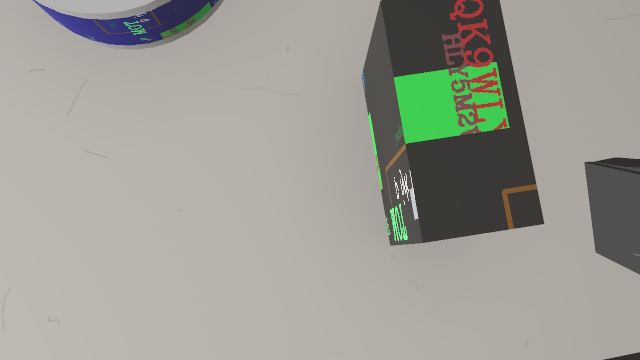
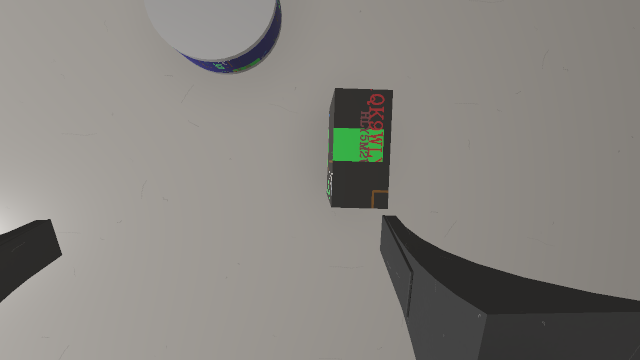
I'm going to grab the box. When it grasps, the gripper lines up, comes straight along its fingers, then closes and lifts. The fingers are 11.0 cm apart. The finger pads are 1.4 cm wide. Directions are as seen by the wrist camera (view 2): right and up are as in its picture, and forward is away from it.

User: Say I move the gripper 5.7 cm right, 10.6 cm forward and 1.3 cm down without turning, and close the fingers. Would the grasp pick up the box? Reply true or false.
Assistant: false

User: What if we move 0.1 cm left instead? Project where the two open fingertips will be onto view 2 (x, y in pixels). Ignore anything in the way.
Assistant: [54, 237] and [378, 232]

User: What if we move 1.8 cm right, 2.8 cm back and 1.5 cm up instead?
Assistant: [31, 199] and [476, 194]

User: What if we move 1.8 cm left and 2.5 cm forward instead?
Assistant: [66, 225] and [326, 222]

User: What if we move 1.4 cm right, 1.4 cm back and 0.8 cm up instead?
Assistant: [64, 219] and [437, 214]

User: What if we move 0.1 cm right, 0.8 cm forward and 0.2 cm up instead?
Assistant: [80, 228] and [379, 224]

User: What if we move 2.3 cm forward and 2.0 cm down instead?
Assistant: [104, 274] and [370, 269]

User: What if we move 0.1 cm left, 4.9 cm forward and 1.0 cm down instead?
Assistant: [139, 239] and [358, 236]

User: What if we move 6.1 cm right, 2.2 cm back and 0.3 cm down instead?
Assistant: [213, 263] and [619, 257]
